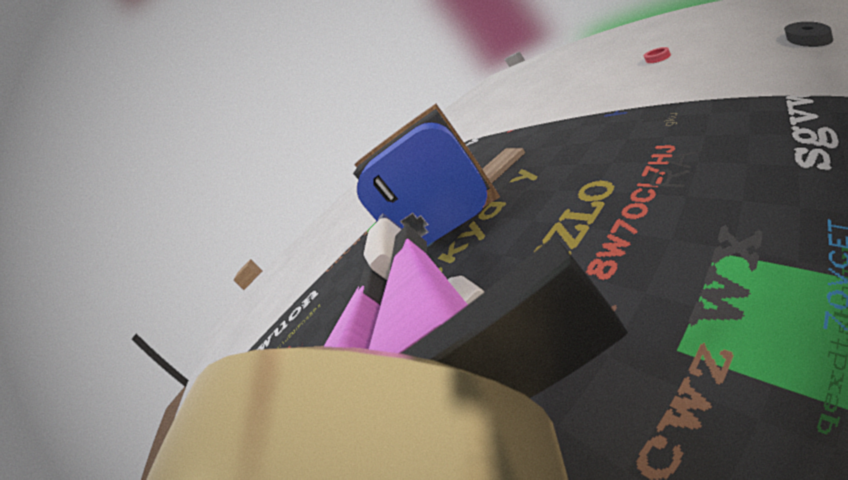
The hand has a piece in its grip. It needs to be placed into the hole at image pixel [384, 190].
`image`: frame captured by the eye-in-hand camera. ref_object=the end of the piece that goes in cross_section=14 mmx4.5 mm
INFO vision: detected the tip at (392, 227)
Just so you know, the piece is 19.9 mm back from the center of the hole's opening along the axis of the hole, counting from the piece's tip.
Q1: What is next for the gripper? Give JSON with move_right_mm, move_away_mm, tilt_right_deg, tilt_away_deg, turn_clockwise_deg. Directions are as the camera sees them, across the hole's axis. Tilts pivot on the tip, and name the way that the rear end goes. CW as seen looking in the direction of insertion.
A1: {"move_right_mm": -7.5, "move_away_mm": -7.1, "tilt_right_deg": -3, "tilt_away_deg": 0, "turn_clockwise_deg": 10}
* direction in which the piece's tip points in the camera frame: [-0.05, -0.49, 0.87]
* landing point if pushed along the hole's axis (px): (396, 207)
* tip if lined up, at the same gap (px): (378, 207)
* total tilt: 3°
